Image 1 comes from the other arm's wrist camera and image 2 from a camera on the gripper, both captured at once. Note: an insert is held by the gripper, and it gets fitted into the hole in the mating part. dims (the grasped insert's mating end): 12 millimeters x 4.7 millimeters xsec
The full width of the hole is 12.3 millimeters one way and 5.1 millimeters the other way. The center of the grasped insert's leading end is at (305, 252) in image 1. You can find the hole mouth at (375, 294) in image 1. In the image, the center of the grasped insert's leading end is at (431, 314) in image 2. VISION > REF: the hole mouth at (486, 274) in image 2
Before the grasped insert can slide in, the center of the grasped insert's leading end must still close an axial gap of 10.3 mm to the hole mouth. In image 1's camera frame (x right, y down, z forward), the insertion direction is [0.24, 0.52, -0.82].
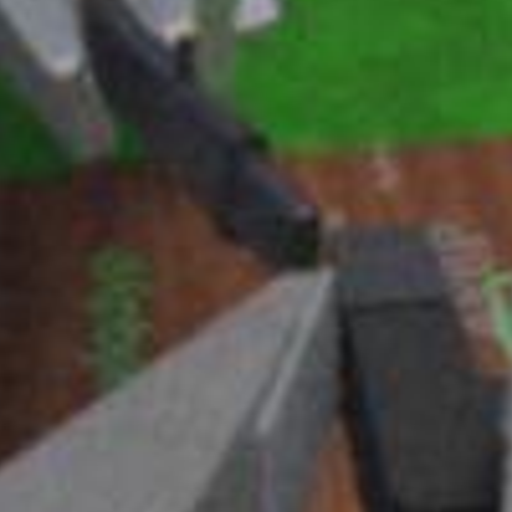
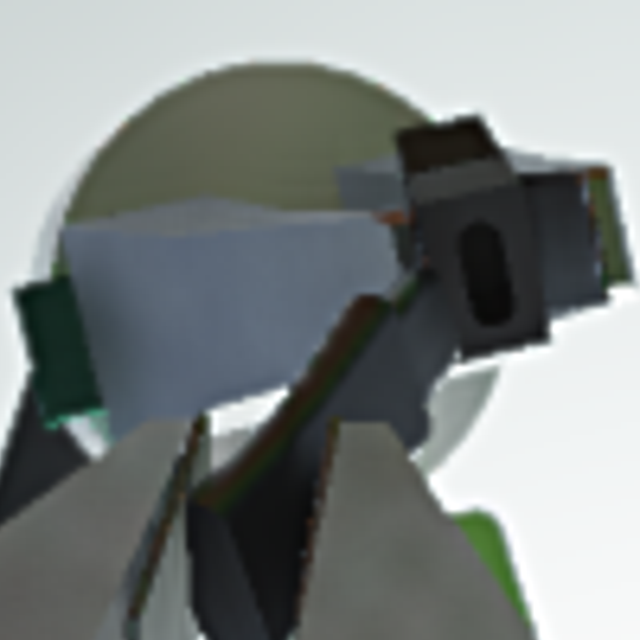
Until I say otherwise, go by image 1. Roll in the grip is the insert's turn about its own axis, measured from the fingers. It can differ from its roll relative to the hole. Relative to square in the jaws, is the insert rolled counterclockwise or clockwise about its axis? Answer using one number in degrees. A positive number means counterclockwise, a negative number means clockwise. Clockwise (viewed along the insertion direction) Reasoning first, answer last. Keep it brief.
Across its leading end, its midline runs from (289, 256) to (321, 248)
Square in the fingers, that would run from (290, 260) to (321, 243)
So it's rolled about 18° counterclockwise
Answer: 18
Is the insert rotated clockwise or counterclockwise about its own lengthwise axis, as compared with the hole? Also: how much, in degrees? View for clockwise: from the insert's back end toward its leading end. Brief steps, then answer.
Across its leading end, its midline runs from (289, 256) to (321, 248)
Matched to the hole, that would run from (289, 257) to (321, 246)
So it's rolled about 4° counterclockwise
Answer: 4 deg counterclockwise
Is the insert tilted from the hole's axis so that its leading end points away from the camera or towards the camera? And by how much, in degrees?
9 deg away
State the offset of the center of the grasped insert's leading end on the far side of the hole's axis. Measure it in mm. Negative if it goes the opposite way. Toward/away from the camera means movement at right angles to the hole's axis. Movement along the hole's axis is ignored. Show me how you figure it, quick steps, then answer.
Image 1: leading end at (305, 252), hole at (375, 294)
Image 2: leading end at (431, 314), hole at (486, 274)
Let g be the gap along the axis, d the offset away from image 1's camera, and s the offset to the right in image 1
s ≈ -6.9 mm
In image 1 it looks 7.3 mm out along the axis: 0.56 g - 0.83 d - 0.03 s = 7.3
In image 2 it looks 1.6 mm out along the axis: 0.25 g - 0.9 d + 0.36 s = 1.6
Solving: g = 10.1 mm, d = -1.7 mm
Answer: -1.7
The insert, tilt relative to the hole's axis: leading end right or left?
Right
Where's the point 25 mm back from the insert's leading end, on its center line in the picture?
(212, 155)
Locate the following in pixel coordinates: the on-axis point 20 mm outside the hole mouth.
(352, 210)
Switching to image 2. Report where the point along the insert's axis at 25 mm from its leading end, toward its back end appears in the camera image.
(357, 412)
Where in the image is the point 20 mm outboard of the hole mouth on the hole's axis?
(505, 320)
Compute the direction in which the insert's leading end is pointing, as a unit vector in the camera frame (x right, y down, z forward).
[0.29, -0.44, 0.85]
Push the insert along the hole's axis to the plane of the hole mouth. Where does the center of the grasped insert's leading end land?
(425, 290)
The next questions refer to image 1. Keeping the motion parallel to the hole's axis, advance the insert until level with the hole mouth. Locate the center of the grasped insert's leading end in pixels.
(316, 297)
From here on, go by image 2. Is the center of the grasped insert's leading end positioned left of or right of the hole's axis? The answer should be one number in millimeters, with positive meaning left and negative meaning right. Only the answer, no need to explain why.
6.8
